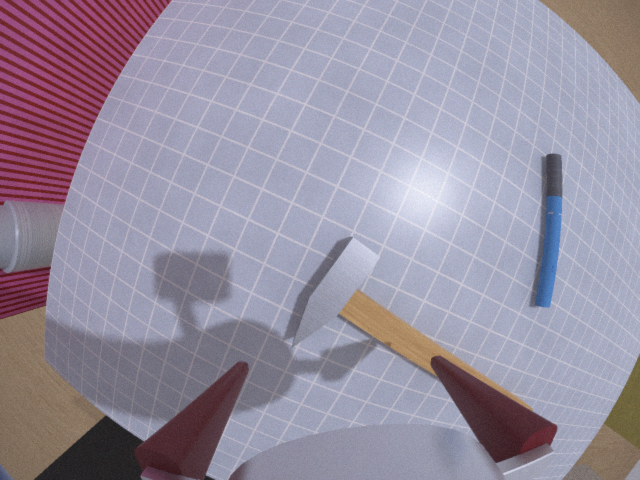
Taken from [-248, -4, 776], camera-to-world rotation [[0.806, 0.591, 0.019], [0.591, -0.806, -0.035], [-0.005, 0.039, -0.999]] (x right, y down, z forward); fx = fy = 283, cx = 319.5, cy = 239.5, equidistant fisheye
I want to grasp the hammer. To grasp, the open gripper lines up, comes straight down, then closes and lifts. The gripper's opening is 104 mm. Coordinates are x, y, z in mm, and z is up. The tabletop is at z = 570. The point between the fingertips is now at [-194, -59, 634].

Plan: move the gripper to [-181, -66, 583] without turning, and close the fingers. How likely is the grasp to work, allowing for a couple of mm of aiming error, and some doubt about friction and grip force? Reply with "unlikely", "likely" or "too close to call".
unlikely
